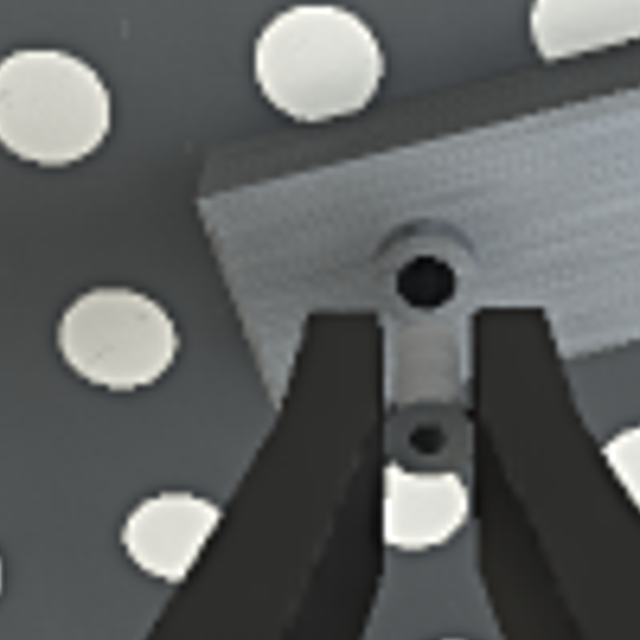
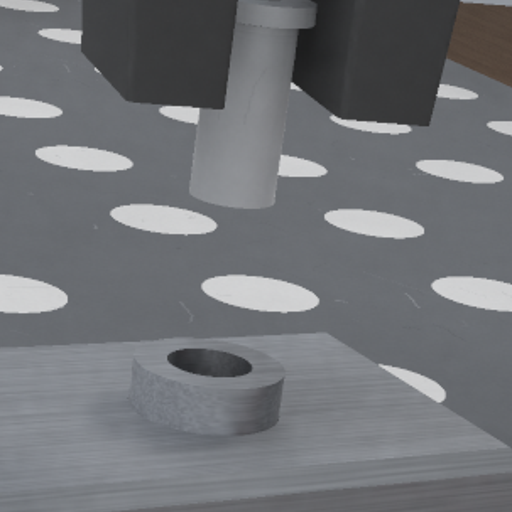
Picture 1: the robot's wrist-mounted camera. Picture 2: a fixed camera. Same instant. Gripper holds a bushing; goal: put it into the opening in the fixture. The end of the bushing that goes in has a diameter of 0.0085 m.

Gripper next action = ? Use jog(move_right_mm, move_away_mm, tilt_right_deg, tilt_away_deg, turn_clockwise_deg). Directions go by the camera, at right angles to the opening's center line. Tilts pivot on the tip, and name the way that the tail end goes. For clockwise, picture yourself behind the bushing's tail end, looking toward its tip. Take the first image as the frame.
jog(0.0, 0.0, 0, 0, 0)
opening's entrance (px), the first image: (426, 283)
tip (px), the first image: (427, 349)
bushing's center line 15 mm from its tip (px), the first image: (428, 414)
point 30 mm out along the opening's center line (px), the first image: (428, 402)
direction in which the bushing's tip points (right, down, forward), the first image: [-0.02, -0.45, 0.89]
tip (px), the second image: (231, 196)
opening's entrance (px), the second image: (209, 362)
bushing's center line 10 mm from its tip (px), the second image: (244, 99)
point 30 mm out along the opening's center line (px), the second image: (247, 75)
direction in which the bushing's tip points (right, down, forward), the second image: [-0.15, 0.94, 0.30]
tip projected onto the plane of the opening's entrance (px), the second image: (209, 362)
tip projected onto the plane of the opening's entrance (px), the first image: (426, 283)
